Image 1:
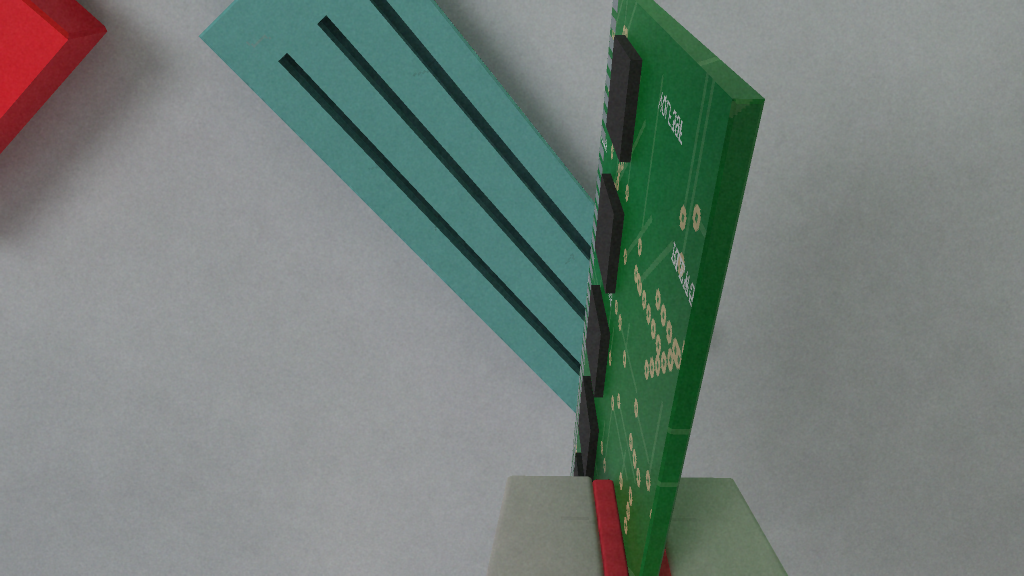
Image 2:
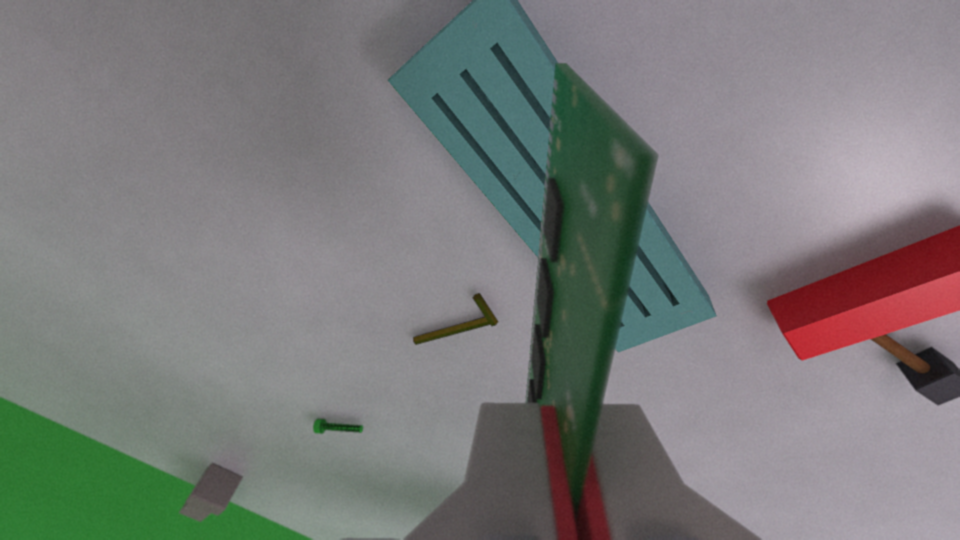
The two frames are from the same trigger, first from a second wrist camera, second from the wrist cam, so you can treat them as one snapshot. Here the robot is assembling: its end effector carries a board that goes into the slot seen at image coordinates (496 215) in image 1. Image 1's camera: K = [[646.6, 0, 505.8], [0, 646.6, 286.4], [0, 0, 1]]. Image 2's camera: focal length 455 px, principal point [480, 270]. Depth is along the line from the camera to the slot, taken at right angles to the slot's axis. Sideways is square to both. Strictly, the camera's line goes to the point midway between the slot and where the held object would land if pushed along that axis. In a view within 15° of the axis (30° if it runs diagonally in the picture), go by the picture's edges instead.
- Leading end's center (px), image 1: [587, 346]
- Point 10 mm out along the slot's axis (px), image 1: [502, 233]
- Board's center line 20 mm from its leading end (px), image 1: [604, 449]
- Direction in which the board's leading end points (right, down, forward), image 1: [0.01, -0.54, 0.84]
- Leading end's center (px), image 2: [536, 316]
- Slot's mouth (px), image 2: [569, 212]
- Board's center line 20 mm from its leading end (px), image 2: [548, 389]
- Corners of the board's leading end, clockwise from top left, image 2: [553, 80], [564, 80], [526, 454], [520, 454]
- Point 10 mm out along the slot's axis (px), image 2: [570, 231]
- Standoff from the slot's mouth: 47 mm
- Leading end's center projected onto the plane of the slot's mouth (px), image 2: [543, 201]
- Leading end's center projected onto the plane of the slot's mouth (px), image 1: [533, 228]
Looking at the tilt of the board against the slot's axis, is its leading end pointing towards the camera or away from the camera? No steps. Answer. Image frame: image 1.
Towards
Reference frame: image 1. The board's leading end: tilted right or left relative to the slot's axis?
Right
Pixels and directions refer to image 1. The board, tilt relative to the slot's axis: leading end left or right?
Right
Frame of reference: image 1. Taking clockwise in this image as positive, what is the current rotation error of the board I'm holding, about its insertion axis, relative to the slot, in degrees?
+39°
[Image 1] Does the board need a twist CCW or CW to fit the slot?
It needs a 39° twist CCW.
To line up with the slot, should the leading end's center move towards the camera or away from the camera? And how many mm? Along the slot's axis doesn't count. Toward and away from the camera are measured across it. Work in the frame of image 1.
Towards, 6 mm
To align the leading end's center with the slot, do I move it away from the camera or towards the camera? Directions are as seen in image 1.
Towards
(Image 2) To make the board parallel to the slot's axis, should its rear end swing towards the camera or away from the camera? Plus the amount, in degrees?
Away, 5°
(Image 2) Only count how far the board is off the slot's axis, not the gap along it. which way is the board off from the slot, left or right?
left
